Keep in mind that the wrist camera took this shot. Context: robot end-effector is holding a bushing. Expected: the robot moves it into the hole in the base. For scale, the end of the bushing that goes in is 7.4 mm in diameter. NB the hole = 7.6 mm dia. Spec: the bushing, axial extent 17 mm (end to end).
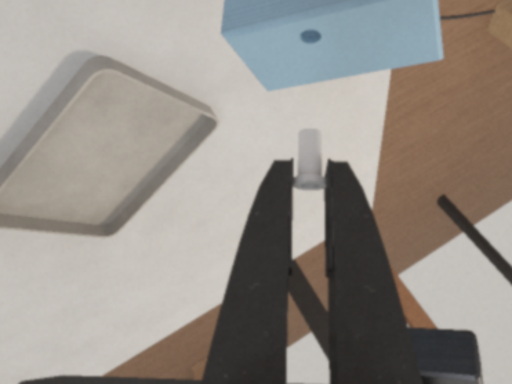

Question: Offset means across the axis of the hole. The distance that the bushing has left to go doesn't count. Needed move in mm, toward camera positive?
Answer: 1.3 mm
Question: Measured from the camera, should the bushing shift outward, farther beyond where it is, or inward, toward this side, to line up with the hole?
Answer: Inward
